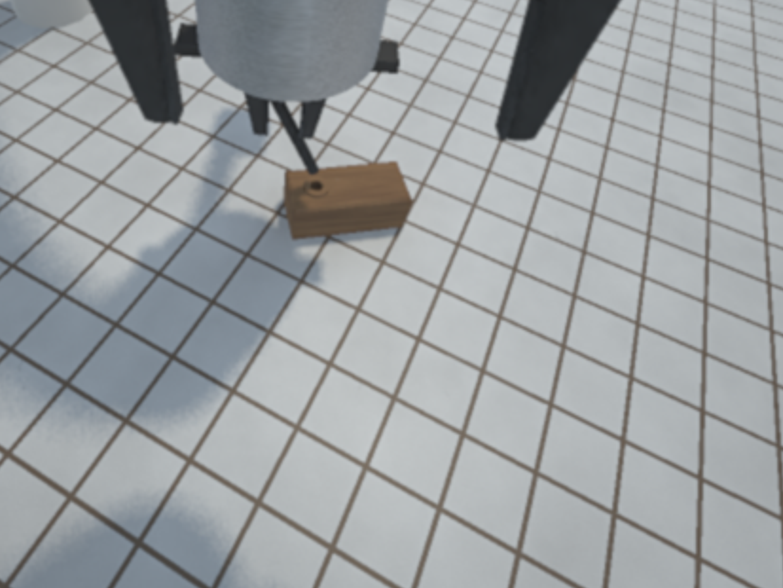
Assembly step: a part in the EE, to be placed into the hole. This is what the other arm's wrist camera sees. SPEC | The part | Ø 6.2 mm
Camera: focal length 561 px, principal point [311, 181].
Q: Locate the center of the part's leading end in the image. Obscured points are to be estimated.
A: [313, 170]
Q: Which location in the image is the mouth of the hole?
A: [316, 185]
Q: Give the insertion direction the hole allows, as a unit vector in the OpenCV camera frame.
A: [-0.08, 0.66, 0.75]
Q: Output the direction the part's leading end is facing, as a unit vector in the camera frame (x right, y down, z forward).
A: [0.30, 0.56, 0.77]
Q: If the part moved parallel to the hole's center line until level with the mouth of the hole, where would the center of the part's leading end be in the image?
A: [312, 182]
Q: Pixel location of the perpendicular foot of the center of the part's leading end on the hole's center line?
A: [318, 173]
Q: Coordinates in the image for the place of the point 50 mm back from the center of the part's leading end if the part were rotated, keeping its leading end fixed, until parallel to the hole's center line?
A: [323, 94]
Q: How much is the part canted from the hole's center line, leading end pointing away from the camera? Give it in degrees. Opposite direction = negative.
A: 8
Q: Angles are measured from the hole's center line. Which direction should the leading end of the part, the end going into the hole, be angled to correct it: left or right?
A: left
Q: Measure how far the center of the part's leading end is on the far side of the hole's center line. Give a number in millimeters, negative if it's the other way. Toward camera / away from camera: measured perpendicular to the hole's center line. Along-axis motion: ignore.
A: 1.9
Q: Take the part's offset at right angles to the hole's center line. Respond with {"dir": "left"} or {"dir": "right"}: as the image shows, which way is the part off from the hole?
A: {"dir": "left"}
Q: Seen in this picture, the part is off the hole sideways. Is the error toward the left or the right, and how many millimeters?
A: Toward the left, 2.6 mm
